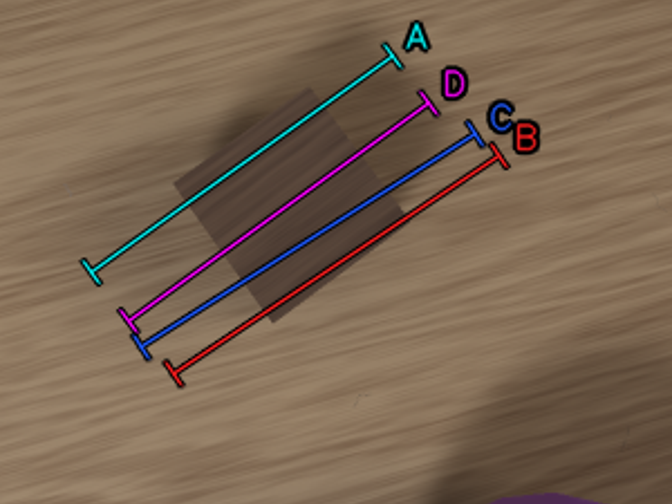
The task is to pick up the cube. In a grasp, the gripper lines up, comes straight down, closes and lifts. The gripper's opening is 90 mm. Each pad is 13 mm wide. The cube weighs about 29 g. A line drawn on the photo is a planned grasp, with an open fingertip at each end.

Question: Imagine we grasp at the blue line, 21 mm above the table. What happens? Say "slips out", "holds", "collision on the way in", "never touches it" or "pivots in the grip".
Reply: holds
